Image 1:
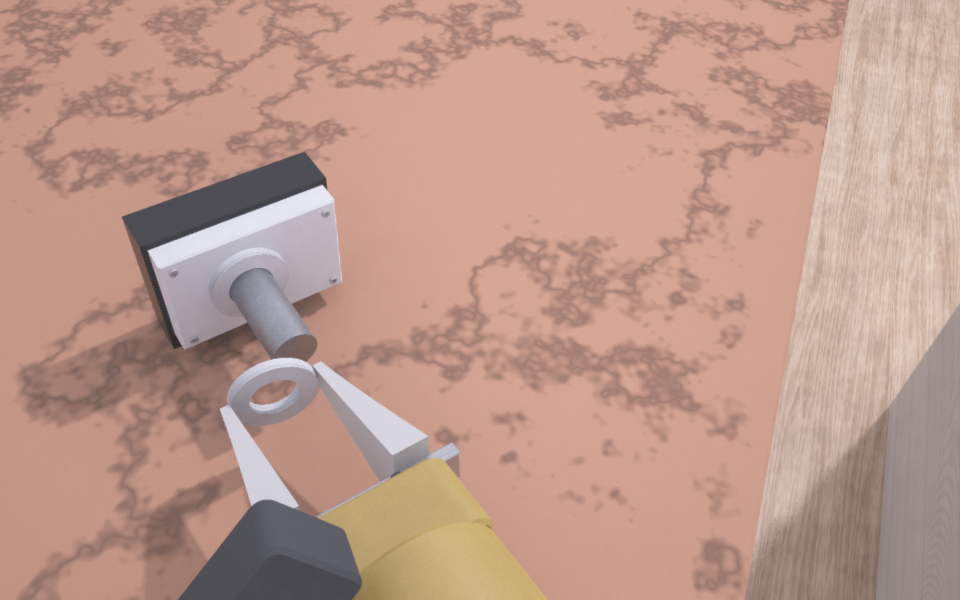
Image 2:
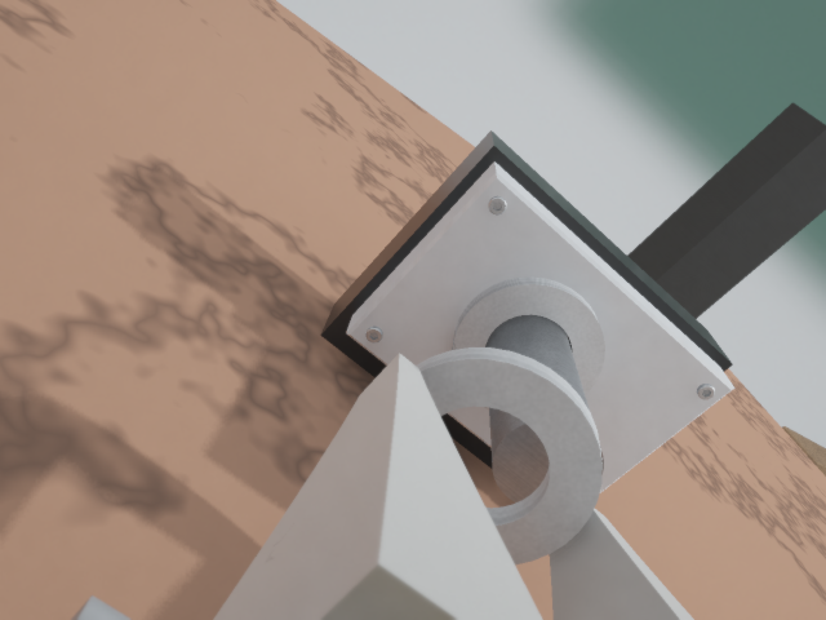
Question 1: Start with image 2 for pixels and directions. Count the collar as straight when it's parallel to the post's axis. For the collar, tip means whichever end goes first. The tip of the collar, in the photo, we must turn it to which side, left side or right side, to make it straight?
left
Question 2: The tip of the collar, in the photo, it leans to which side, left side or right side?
right
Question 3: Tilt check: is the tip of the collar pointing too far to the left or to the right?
right
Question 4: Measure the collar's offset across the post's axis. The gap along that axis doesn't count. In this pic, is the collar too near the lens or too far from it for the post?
Too near
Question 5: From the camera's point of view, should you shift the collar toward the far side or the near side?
The far side
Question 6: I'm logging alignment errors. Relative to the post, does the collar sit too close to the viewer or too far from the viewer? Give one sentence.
It sits too close to the viewer.
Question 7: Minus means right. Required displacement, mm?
-10.9 mm
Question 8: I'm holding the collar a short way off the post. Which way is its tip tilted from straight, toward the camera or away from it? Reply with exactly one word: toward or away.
away
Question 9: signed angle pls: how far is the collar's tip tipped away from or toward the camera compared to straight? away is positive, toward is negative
+6°
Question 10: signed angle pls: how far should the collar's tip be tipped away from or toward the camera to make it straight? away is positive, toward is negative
-6°
